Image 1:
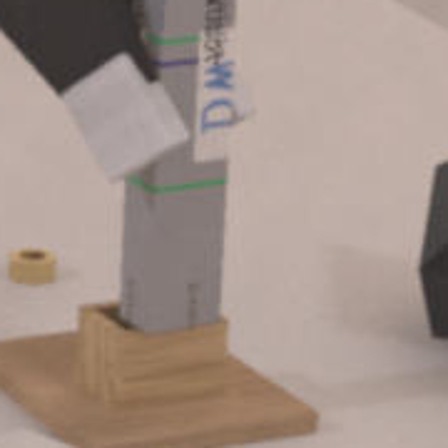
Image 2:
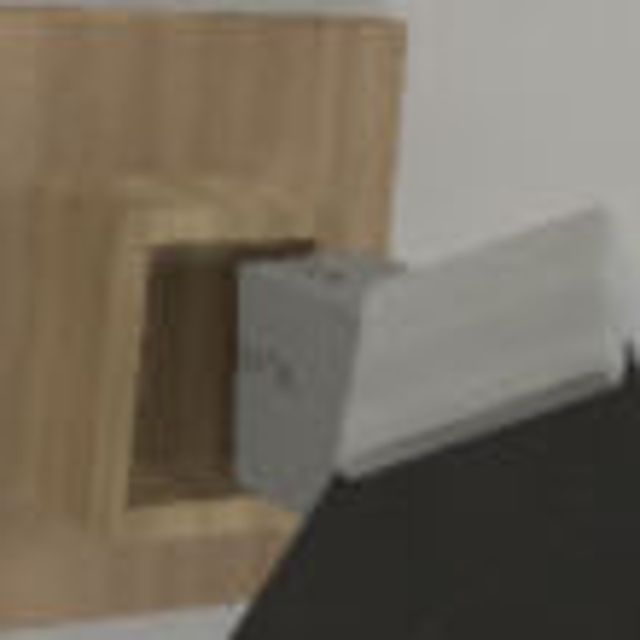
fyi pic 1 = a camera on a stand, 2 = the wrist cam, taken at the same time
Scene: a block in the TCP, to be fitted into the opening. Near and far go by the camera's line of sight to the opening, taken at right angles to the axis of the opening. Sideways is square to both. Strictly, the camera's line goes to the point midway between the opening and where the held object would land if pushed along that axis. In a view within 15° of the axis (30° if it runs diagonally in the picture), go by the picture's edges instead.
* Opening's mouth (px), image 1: (153, 313)
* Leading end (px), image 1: (169, 322)
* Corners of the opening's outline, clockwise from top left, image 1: (93, 308), (180, 297), (213, 319), (125, 331)
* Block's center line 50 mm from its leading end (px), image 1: (181, 59)
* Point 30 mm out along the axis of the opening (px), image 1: (160, 159)
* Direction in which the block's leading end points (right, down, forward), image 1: [-0.05, 0.96, 0.29]
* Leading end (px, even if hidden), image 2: (296, 362)
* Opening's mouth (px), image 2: (223, 370)
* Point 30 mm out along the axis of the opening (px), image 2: (444, 476)
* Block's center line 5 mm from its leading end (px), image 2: (330, 377)
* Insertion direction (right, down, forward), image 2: [-0.59, -0.02, 0.81]
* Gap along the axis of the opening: 0.2 mm
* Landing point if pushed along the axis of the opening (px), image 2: (295, 362)
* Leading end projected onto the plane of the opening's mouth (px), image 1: (169, 323)
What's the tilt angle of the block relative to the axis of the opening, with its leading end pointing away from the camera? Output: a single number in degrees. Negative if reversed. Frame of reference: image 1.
0
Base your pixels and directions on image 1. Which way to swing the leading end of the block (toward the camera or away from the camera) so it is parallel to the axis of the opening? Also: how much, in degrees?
0°
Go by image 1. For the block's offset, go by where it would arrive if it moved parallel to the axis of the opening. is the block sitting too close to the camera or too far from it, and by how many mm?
too close to the camera, 4.9 mm
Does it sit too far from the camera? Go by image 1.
No.
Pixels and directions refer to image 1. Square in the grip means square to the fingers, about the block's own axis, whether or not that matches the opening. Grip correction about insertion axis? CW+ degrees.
-27°
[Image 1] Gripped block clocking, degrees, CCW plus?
-27°
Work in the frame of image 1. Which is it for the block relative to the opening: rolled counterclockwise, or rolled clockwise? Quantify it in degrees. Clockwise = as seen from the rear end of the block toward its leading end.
Counterclockwise, 5°
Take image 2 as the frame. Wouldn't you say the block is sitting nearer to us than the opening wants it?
No
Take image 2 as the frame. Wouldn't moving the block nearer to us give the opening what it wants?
Yes
